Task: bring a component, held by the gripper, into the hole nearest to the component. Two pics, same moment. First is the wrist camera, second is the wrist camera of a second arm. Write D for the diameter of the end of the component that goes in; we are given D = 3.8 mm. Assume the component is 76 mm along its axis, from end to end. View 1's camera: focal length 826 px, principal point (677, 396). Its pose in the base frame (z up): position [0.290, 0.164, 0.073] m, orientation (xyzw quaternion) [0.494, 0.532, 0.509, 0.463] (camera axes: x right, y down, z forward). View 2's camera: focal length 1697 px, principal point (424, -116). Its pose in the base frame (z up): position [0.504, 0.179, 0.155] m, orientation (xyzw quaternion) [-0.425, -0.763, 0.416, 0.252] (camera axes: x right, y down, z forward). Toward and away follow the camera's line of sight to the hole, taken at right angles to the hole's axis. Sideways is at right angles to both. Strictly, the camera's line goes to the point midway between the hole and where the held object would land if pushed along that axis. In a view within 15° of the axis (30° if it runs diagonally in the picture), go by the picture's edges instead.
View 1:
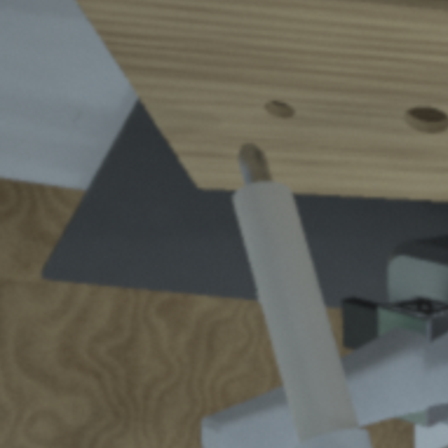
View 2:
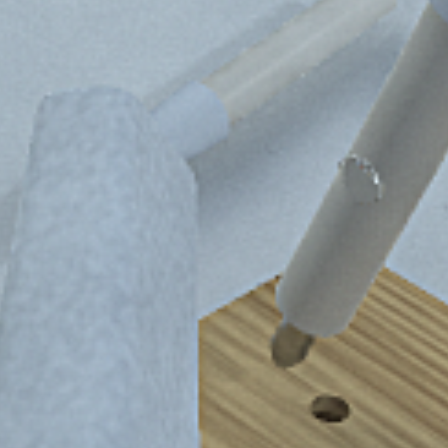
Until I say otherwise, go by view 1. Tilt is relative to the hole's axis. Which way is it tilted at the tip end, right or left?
left
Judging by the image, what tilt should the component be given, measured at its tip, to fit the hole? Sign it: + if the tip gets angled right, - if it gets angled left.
16.3°
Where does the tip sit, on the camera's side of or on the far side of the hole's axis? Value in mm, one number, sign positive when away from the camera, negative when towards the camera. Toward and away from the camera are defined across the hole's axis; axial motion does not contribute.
4.0
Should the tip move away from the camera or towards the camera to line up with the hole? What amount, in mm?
4.0 mm towards
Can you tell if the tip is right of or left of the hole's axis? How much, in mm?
3.5 mm left
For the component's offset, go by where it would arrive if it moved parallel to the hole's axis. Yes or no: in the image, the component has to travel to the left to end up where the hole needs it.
No
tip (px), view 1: (248, 147)
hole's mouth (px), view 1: (279, 109)
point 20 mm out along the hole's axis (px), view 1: (269, 237)
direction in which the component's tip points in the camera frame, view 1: [-0.34, -0.92, 0.20]
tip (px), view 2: (282, 359)
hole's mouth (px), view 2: (330, 408)
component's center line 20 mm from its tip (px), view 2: (361, 217)
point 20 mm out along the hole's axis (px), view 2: (362, 233)
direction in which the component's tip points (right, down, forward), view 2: [-0.39, 0.77, 0.50]
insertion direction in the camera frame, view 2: [-0.17, 0.92, 0.36]
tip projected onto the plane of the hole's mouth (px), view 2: (275, 398)
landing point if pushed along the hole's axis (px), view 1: (251, 119)
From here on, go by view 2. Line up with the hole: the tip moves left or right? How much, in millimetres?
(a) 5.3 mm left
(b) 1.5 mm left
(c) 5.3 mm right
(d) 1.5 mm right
c
